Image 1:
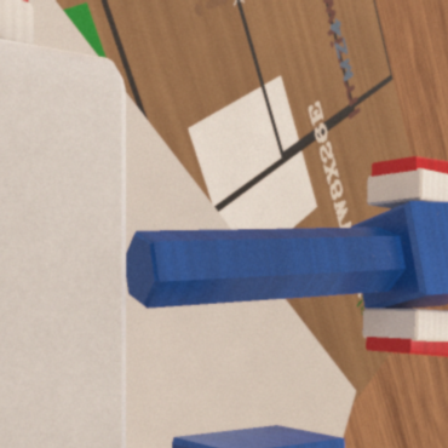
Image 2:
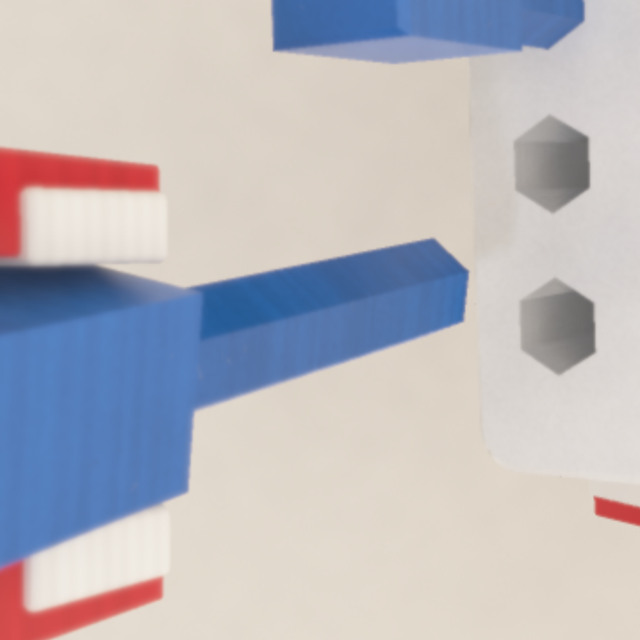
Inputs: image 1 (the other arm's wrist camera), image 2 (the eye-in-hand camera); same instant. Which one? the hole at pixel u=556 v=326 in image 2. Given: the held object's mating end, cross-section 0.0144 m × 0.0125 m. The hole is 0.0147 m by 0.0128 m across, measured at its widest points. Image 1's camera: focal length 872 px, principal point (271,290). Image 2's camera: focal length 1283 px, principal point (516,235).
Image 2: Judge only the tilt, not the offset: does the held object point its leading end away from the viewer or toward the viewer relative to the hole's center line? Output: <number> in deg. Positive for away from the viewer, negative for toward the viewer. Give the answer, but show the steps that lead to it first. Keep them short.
If it were straight, the held object would be seen about 35° from end-on
It's seen about 33° from end-on
Its rear end leans 35 - 33 = 2° toward the viewer, so its leading end points away from the viewer
Answer: 2
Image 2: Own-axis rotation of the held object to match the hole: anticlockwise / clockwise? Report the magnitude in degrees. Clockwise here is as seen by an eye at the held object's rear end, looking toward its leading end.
11° anticlockwise
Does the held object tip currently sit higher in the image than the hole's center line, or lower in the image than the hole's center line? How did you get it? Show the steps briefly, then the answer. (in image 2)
Leading end at (430,287), hole at (556,326)
Gap along the axis ≈ 17.2 mm
Pushed straight in, it lands at (495,277)
Its miss has a component of 59.5 px toward the top of the picture
Scale that way ≈ 6.67 px/mm
Offset = 59.5 / 6.67 = 8.9 mm
Answer: higher
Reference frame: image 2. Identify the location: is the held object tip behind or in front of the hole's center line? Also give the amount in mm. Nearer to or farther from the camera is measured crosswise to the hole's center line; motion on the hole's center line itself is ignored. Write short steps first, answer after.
Image 2: leading end at (430,287), hole at (556,326)
Image 1: leading end at (138,269), hole at (74,220)
Let g be the gap along the axis, d the offset away from image 2's camera, and s the offset downward in image 2
s ≈ -8.9 mm
In image 2 it looks 16.1 mm out along the axis: 0.5 g + 0.86 d + 0.04 s = 16.1
In image 1 it looks 11.7 mm out along the axis: 0.91 g - 0.41 d + 0.03 s = 11.7
Solving: g = 17.3 mm, d = 9.1 mm
Answer: 9.1 mm behind
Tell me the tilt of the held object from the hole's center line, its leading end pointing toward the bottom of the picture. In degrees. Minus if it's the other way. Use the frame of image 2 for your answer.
-4
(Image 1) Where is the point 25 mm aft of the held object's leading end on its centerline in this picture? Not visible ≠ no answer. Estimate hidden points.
(254,264)
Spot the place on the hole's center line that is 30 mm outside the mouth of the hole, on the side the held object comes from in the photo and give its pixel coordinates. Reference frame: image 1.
(230,229)
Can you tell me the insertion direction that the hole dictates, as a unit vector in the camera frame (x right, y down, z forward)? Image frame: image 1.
[-0.80, 0.00, -0.60]
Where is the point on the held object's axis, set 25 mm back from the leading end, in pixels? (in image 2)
(324,315)
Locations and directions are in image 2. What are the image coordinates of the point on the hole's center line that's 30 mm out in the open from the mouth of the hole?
(442,352)
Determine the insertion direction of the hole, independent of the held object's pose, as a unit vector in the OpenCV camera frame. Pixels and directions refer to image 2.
[0.52, -0.05, 0.85]
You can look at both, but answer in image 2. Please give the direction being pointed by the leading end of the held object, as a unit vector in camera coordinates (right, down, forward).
[0.47, -0.10, 0.88]
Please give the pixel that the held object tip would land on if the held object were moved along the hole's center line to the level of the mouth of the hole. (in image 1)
(47,267)
